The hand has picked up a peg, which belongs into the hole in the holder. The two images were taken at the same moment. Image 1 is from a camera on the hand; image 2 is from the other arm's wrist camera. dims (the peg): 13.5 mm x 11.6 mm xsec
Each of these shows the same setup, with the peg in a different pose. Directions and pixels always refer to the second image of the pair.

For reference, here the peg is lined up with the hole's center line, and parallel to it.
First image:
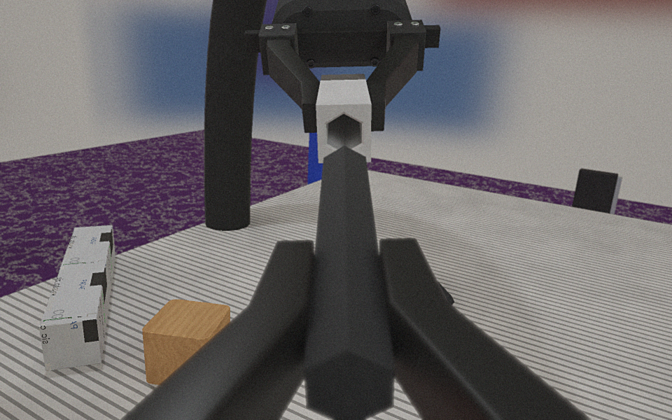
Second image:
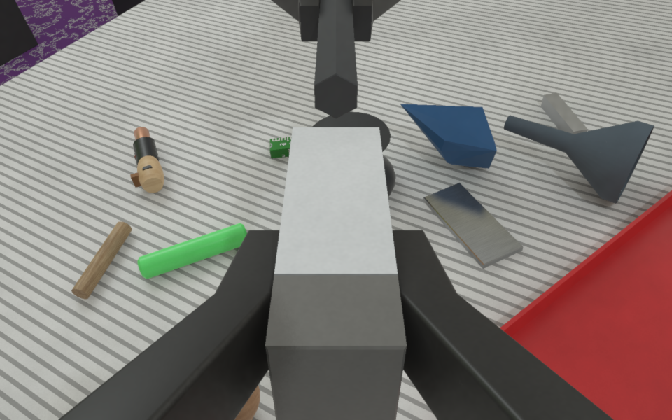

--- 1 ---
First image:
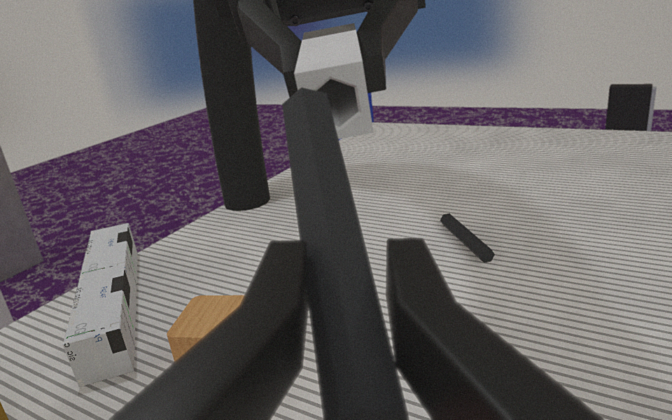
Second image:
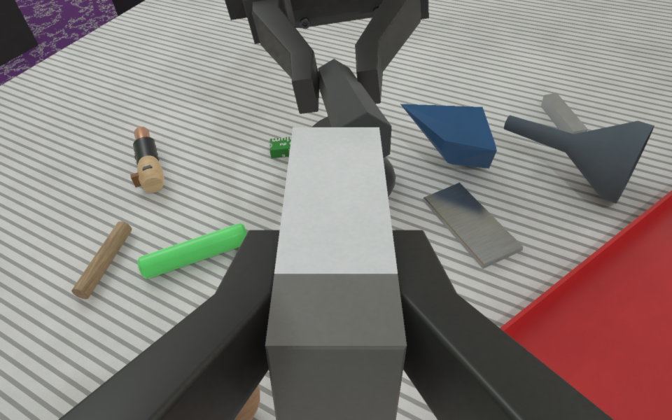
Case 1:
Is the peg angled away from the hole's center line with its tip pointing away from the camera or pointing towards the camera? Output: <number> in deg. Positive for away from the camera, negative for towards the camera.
-15

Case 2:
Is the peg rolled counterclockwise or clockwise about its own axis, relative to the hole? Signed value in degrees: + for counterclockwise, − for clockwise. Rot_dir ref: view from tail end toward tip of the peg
1
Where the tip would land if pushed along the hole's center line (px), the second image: [367, 158]
